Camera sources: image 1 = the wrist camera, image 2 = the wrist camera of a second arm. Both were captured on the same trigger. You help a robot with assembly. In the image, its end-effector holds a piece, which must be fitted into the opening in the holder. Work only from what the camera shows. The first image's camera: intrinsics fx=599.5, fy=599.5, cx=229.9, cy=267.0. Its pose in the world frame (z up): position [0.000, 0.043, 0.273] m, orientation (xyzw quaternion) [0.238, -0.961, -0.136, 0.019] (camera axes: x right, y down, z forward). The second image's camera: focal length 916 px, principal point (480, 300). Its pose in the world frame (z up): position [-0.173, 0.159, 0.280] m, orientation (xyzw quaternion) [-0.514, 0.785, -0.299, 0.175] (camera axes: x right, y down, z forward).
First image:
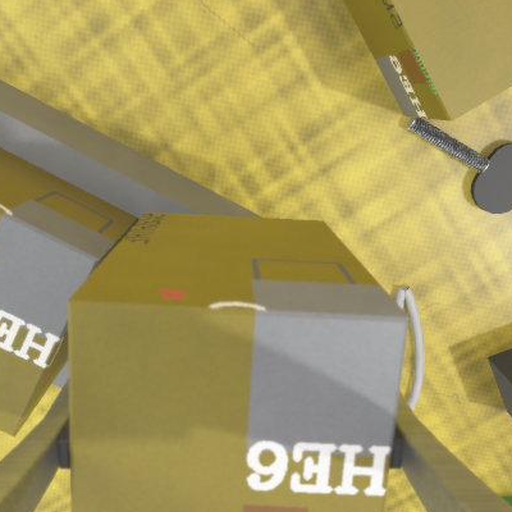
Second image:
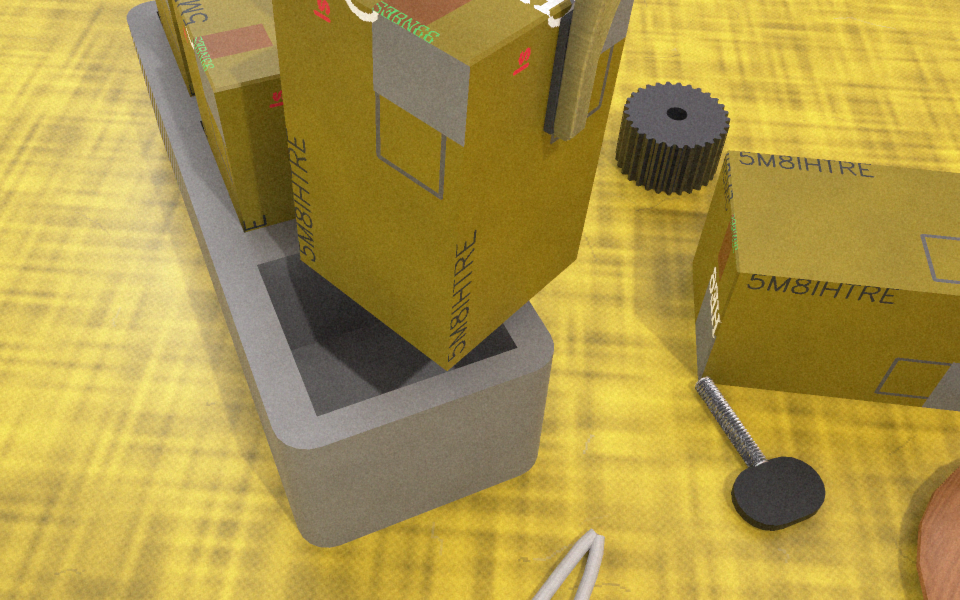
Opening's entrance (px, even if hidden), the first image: (215, 347)
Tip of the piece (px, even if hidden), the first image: (230, 300)
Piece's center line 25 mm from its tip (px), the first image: (230, 329)
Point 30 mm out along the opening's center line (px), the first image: (210, 392)
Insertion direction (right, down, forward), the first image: [0.03, -0.27, 0.96]
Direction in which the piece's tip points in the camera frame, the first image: [0.00, -0.24, 0.97]
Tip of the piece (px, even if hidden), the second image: (440, 261)
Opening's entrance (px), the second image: (383, 305)
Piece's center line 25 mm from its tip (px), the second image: (444, 190)
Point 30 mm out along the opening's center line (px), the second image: (376, 221)
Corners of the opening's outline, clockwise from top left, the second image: (256, 265), (437, 213), (517, 347), (316, 416)
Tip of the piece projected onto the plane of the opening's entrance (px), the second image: (440, 274)
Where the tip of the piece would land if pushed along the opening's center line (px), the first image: (230, 294)
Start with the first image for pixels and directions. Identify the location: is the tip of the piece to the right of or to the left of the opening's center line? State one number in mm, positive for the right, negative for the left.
3
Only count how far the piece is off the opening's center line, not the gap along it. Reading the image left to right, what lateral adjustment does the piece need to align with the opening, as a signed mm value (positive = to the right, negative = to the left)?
-3 mm
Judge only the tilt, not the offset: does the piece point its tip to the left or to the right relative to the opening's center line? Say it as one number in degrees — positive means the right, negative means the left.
-1
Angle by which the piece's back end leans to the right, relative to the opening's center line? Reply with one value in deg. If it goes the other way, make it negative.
1
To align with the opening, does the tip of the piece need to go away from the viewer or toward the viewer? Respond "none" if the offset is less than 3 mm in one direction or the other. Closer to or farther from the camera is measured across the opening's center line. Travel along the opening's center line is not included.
Away
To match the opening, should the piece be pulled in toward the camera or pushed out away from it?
Pushed out
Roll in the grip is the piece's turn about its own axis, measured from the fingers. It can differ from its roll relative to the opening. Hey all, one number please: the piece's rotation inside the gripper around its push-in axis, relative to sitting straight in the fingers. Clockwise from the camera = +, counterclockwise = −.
3°
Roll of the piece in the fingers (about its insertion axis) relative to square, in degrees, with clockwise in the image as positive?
3°
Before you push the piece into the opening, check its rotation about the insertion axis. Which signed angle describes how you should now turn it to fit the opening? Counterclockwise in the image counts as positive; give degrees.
-25°
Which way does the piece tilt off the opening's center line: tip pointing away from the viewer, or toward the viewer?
Away
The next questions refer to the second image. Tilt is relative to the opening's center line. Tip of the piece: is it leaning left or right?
Left.
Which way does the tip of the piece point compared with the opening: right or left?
Left
